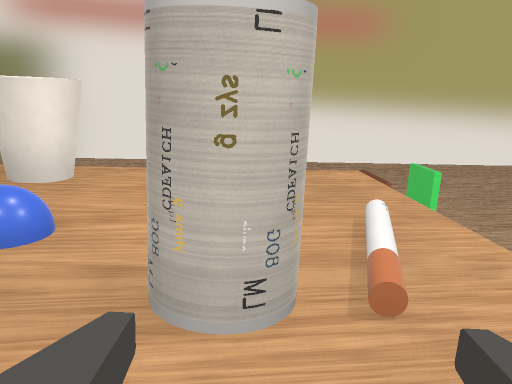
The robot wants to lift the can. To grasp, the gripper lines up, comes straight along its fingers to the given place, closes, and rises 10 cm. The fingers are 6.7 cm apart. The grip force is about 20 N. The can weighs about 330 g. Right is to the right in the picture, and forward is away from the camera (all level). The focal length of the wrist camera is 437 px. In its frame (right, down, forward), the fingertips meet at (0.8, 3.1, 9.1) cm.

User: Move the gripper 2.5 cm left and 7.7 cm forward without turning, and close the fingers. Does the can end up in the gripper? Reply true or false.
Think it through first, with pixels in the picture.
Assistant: Open fingertips: (122, 216) and (299, 224)
Their height above the table: 4.3 cm
Way in: clear.
The fingers overlap it by 0.9 cm from their tips.
They meet a corner or a slope.
That's too steep for friction to hold.
Answer: false
